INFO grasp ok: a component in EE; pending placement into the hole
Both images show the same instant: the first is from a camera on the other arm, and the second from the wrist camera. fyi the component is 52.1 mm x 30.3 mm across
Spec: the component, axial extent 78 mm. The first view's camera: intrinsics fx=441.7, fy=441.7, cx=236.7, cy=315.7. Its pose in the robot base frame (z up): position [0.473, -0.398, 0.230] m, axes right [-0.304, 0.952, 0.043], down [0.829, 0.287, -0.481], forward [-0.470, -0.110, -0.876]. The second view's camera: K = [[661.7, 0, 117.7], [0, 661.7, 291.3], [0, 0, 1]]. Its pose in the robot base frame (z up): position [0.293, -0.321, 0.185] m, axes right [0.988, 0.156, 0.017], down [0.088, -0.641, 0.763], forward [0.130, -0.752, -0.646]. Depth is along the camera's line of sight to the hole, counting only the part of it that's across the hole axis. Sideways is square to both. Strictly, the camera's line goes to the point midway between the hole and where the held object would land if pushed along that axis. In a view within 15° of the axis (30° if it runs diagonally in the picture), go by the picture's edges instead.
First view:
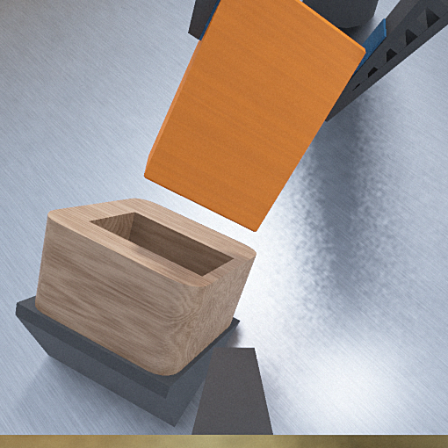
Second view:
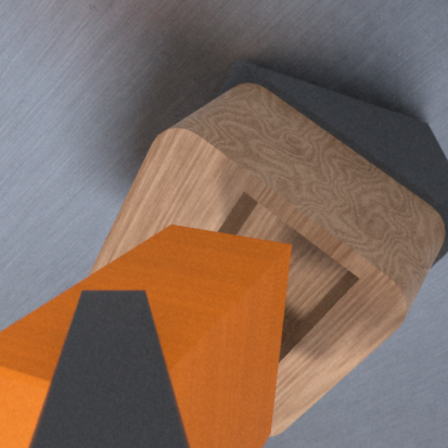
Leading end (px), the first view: (200, 194)
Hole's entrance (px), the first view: (165, 240)
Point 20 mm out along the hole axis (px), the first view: (176, 200)
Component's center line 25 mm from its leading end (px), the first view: (227, 142)
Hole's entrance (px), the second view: (246, 302)
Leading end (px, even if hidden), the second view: (223, 329)
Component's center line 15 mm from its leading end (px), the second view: (200, 354)
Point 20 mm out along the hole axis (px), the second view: (216, 338)
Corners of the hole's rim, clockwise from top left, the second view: (243, 191), (359, 278), (249, 394), (159, 320)
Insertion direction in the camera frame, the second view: [0.55, -0.48, 0.68]
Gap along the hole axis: 0.027 m
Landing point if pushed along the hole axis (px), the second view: (265, 279)
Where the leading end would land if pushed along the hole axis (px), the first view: (184, 250)
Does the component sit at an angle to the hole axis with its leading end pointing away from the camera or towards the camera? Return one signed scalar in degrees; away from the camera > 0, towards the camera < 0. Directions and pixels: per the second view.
+11
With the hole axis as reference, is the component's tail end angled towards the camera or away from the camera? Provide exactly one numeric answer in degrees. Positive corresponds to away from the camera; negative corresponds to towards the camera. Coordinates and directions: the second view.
-11
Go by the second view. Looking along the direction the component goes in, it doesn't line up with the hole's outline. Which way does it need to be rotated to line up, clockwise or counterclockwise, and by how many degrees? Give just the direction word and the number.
clockwise 30
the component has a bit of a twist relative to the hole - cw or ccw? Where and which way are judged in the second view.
ccw
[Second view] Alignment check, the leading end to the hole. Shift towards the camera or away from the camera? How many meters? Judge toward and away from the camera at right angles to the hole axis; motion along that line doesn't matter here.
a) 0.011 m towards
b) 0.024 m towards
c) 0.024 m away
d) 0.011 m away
d
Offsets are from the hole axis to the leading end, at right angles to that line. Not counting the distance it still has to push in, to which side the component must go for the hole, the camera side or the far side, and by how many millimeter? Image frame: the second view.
To the far side, 11 mm.
